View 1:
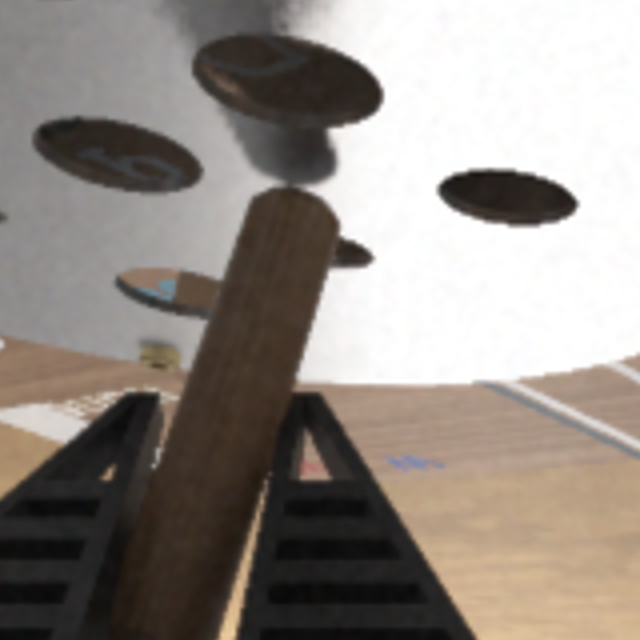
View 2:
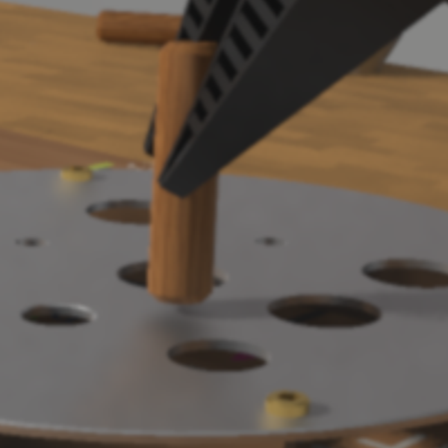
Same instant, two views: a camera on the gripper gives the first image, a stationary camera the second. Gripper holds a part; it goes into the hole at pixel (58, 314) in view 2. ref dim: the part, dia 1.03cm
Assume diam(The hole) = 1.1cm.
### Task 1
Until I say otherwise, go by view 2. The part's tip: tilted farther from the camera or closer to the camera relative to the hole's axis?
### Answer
Closer
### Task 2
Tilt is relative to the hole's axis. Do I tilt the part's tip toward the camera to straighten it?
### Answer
No.
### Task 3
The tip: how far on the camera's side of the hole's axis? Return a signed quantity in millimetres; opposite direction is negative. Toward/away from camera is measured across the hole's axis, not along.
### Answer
-3.8
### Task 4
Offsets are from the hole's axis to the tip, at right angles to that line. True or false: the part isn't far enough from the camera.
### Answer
False
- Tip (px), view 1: (300, 202)
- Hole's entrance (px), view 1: (327, 252)
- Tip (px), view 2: (179, 300)
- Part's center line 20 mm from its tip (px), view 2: (186, 174)
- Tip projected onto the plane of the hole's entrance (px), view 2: (179, 311)
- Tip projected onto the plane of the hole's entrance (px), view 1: (303, 185)
